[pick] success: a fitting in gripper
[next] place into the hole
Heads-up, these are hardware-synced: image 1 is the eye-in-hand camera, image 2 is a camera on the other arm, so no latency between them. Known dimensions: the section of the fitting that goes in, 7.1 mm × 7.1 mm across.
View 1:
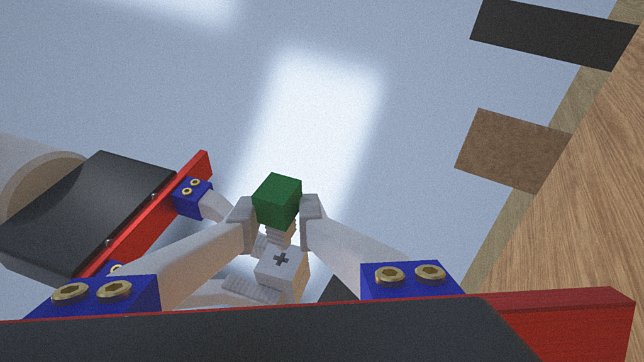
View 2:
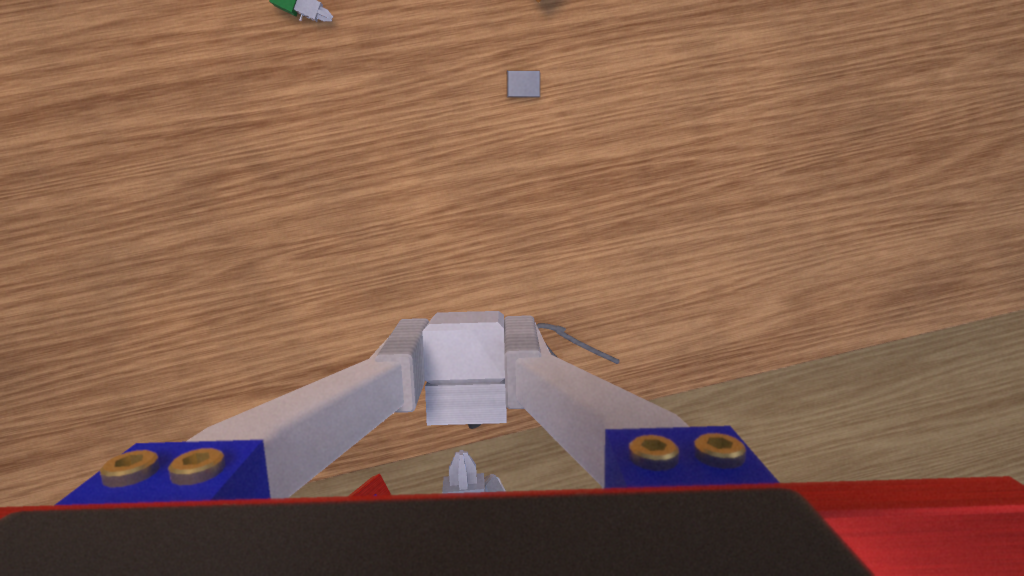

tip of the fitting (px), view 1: (283, 248)
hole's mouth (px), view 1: (280, 259)
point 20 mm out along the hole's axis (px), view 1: (274, 230)
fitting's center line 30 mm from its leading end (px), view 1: (278, 197)
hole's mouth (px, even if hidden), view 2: (469, 410)
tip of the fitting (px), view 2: (461, 452)
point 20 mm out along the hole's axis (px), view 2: (471, 485)
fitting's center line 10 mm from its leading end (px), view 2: (464, 487)
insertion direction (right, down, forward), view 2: [-0.03, -0.99, -0.12]
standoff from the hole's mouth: 1.28 cm
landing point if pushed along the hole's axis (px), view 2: (459, 405)
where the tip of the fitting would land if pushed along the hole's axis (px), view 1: (286, 266)
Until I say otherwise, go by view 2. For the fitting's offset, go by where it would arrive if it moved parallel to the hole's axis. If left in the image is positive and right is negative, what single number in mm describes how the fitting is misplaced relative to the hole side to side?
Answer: +2.4 mm
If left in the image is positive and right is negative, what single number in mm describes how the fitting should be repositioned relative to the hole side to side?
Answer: -2.4 mm
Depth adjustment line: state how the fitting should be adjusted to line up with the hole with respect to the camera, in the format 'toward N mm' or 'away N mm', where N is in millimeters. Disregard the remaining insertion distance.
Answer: toward 4.4 mm
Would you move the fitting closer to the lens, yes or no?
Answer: Yes
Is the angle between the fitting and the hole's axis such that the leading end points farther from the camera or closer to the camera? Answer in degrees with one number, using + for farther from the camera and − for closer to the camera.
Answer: -2.4
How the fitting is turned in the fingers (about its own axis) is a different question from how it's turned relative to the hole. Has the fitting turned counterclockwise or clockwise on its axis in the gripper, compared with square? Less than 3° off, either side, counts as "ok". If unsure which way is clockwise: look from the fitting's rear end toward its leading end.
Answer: clockwise
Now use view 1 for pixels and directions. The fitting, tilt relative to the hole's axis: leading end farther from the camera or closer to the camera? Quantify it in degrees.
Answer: closer, 0.2°
